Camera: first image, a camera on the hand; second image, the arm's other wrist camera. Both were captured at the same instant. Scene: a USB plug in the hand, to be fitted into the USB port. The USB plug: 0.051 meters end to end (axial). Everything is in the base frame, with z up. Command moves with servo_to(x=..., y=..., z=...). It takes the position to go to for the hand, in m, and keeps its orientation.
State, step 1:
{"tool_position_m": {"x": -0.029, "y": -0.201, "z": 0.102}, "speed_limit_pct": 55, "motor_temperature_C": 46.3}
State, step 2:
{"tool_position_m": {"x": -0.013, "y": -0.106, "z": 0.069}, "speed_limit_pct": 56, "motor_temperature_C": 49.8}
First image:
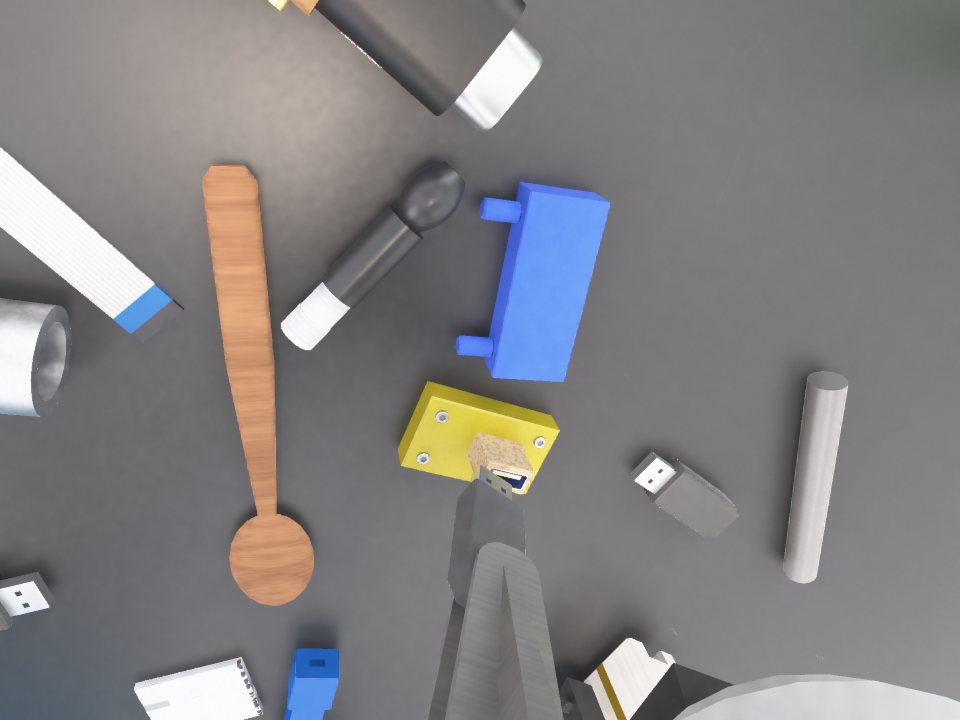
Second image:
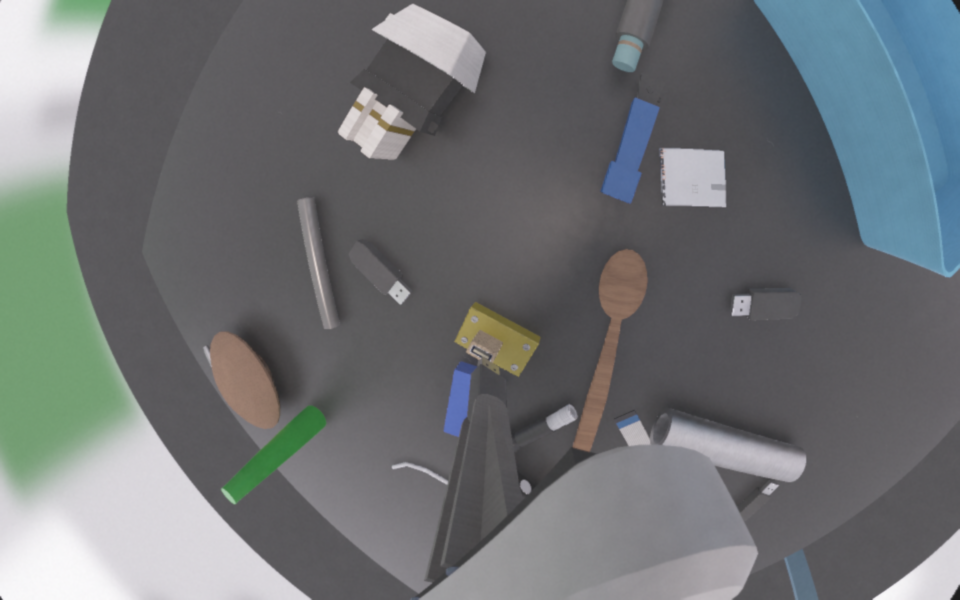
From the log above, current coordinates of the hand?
{"x": -0.013, "y": -0.106, "z": 0.069}

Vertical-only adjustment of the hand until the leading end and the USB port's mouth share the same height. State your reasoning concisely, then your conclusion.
Now at {"x": -0.013, "y": -0.106, "z": 0.069}
Move by {"x": 0.000, "y": 0.000, "z": -0.004}
x: -0.013 + 0.000 = -0.013
y: -0.106 + 0.000 = -0.106
z: 0.069 - 0.004 = 0.065
Answer: servo_to(x=-0.013, y=-0.106, z=0.065)

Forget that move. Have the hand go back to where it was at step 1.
servo_to(x=-0.029, y=-0.201, z=0.102)
